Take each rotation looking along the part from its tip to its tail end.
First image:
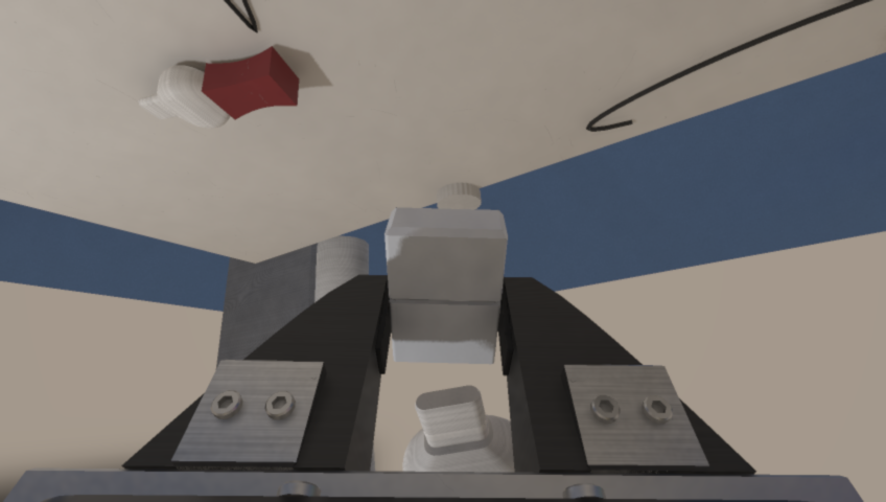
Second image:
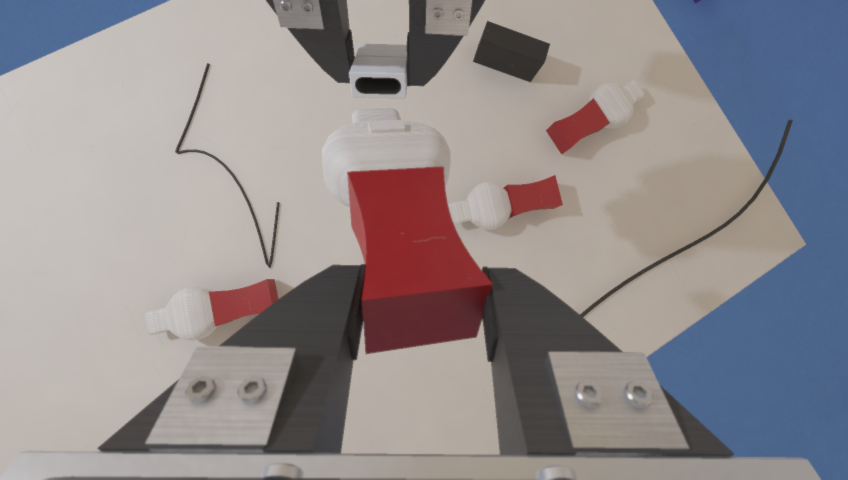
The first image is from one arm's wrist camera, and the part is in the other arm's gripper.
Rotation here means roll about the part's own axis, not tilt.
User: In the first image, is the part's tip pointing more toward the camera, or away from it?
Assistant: Toward
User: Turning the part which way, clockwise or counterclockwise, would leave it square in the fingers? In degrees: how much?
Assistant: 3° clockwise
